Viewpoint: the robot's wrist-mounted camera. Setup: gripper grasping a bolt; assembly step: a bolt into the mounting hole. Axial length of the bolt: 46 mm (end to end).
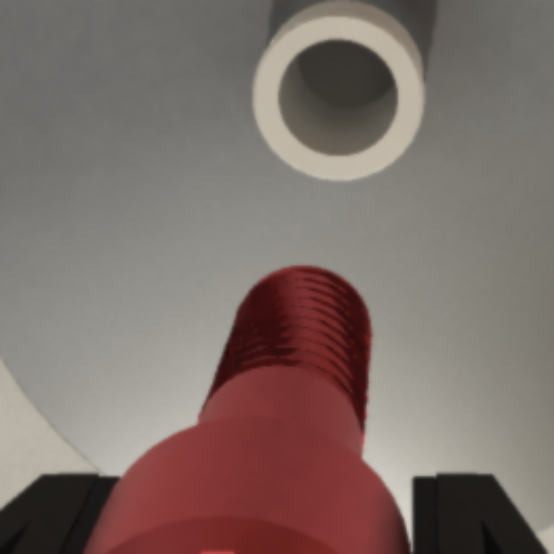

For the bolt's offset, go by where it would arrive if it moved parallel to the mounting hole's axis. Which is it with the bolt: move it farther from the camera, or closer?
Move it closer to the camera, 12 mm.
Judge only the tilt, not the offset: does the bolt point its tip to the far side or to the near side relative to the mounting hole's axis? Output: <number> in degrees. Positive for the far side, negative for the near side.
0
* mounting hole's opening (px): (338, 98)
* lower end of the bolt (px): (304, 327)
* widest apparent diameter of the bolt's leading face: 135 px
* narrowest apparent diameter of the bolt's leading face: 126 px
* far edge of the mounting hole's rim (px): (324, 154)
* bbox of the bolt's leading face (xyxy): [237, 264, 371, 390]
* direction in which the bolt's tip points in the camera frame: [0.00, -0.18, 0.98]
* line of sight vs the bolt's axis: 23°
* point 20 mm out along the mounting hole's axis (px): (325, 143)
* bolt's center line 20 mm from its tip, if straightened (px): (279, 442)
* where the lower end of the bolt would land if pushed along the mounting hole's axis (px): (331, 202)
